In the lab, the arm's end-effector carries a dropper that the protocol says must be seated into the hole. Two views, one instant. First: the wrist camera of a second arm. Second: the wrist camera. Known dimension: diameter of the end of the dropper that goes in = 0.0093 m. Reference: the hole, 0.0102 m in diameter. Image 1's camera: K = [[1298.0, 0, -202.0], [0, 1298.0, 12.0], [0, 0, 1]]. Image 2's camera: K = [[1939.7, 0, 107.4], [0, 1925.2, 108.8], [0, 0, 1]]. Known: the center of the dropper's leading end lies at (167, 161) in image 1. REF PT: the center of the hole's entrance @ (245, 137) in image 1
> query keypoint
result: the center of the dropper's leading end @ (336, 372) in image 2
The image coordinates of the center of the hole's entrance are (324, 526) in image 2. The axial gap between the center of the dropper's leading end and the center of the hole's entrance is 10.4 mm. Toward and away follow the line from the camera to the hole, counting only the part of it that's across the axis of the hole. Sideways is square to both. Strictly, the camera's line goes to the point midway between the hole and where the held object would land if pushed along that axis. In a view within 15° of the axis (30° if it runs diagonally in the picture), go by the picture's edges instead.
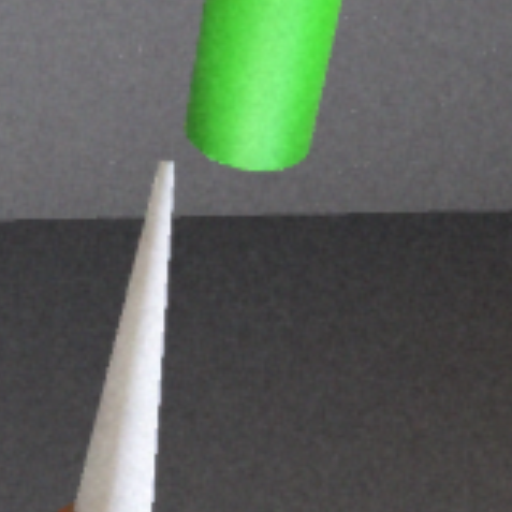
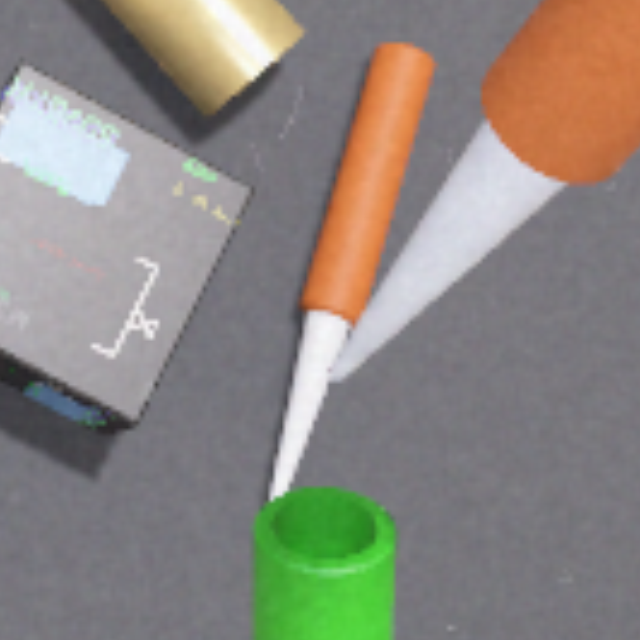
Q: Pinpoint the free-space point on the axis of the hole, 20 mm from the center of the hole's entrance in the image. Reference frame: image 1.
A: (219, 274)
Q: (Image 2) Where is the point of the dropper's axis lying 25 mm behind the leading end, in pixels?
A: (446, 244)
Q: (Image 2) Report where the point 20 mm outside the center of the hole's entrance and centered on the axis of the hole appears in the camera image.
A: (330, 350)
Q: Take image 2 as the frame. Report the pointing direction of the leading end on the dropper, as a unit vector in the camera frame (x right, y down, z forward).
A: [-0.30, 0.57, 0.76]
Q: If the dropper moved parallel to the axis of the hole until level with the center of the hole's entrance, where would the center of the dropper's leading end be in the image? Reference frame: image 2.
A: (333, 459)
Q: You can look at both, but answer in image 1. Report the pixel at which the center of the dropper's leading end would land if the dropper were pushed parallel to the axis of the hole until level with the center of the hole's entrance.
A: (178, 91)
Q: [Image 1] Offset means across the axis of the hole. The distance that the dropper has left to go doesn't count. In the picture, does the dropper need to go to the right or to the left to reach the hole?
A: It needs to go to the right.
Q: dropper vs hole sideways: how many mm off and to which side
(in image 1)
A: 8.4 mm, left
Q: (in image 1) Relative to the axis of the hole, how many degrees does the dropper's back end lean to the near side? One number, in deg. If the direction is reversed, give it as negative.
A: 34
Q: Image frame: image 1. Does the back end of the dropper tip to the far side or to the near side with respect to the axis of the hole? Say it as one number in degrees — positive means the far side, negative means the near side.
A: -34
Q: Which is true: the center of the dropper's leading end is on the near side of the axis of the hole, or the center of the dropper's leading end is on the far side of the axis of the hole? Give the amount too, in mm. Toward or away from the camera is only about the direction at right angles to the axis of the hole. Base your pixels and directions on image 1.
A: 7.7 mm to the far side
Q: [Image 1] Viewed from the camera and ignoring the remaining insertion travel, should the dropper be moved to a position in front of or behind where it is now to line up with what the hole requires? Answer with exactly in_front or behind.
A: in_front
